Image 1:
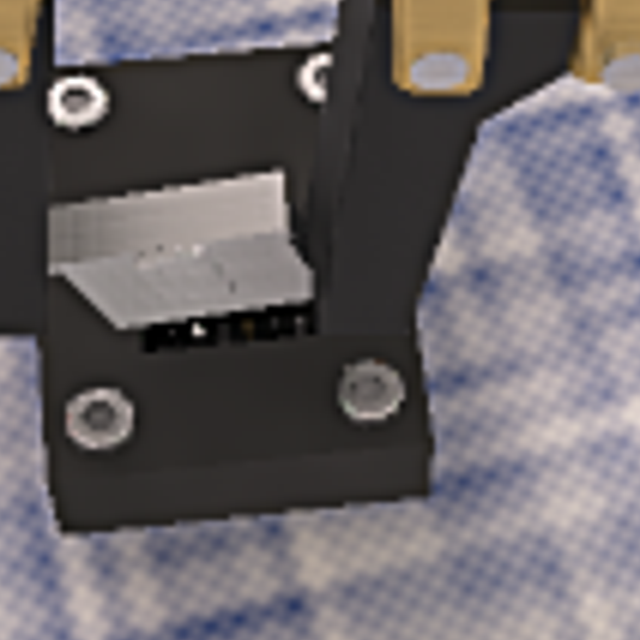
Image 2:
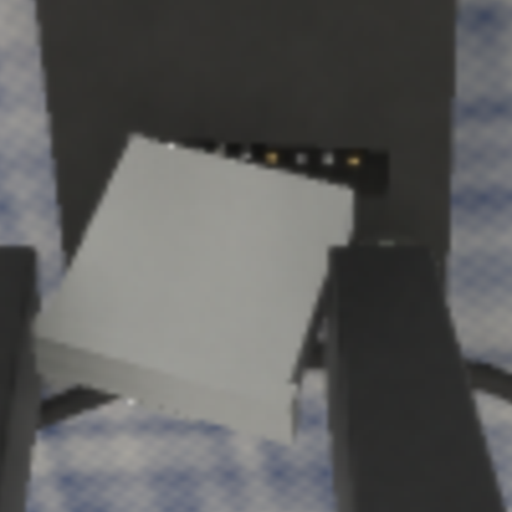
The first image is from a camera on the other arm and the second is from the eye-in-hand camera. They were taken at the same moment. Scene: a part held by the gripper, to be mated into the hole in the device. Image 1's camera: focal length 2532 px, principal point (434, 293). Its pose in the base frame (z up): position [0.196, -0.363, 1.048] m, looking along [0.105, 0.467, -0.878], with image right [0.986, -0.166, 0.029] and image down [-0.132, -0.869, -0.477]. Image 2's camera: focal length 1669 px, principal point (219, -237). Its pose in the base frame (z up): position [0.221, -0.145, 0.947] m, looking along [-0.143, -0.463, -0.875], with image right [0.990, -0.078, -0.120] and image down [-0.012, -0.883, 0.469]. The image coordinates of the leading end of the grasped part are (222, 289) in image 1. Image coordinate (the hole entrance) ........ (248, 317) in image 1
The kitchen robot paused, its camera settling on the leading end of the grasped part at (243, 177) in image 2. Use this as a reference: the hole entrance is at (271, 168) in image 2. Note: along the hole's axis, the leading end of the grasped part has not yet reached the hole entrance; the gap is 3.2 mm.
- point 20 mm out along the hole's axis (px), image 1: (240, 213)
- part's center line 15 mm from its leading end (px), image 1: (182, 241)
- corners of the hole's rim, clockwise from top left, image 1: (137, 302), (352, 281), (359, 331), (141, 352)
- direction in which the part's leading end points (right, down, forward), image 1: [0.16, 0.29, 0.94]
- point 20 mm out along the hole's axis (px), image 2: (248, 338)
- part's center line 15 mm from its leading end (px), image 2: (186, 319)
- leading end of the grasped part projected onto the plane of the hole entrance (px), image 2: (247, 153)
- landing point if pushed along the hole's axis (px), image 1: (224, 304)
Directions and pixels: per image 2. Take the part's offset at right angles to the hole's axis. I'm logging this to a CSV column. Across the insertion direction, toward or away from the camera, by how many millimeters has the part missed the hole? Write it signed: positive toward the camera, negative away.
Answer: 1.3
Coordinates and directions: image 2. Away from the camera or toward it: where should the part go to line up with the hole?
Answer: Away from it
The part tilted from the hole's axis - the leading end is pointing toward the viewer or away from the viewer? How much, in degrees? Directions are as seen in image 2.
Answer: 12 degrees toward
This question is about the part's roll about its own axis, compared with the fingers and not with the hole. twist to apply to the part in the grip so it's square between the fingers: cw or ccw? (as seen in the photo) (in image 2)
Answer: cw
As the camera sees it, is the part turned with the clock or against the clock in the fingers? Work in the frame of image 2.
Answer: against
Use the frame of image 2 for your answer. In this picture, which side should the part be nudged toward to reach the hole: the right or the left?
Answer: It should be nudged toward the right.
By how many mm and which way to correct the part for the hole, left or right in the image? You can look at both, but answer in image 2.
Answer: 2.4 mm right
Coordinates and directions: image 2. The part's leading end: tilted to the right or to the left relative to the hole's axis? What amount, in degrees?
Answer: 11 degrees right
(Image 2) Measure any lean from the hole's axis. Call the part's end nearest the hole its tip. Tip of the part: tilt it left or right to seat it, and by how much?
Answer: Left by 11°
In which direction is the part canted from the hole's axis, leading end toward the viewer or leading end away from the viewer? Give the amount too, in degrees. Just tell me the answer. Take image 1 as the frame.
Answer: 10 degrees away
